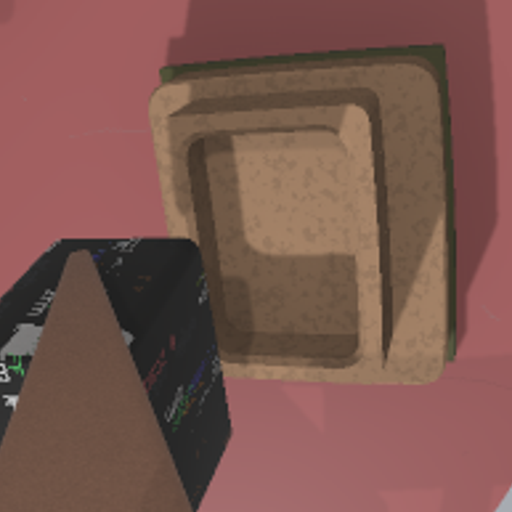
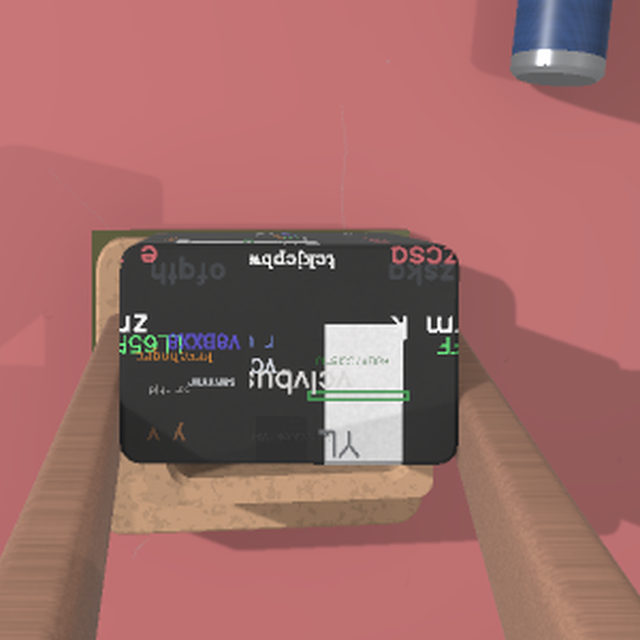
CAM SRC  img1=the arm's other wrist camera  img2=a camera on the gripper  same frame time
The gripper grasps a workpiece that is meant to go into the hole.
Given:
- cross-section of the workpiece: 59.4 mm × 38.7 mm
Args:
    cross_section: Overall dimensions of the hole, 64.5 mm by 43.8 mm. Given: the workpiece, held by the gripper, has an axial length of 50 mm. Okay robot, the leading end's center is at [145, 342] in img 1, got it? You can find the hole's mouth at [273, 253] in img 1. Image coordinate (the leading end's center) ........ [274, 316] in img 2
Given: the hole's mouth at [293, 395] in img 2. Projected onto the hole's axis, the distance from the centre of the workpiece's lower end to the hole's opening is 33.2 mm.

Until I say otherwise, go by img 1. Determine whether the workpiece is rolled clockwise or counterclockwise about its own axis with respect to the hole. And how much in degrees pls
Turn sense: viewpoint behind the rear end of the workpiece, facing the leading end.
0 degrees

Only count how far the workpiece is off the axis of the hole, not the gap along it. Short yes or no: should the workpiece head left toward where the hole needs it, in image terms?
No

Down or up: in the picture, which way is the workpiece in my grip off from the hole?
down

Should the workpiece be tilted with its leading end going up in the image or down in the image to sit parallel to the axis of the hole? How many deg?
Down, 7 degrees

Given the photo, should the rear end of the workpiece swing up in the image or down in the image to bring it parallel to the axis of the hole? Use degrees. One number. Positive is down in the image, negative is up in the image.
-7
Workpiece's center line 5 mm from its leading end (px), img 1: [138, 353]
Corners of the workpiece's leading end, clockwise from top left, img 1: [54, 241], [195, 239], [230, 436], [104, 425]
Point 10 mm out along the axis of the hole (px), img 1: [264, 267]
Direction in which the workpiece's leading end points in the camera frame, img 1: [0.43, -0.49, 0.76]
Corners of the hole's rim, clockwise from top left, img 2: [173, 315], [410, 312], [409, 473], [172, 481]
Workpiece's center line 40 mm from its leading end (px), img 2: [286, 345]
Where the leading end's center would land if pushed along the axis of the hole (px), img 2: [253, 300]
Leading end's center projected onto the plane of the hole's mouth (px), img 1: [190, 289]

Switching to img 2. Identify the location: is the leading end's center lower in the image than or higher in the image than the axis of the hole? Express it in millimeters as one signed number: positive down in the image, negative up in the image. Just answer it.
-26

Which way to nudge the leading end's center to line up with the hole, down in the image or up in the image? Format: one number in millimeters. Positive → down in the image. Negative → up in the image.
26
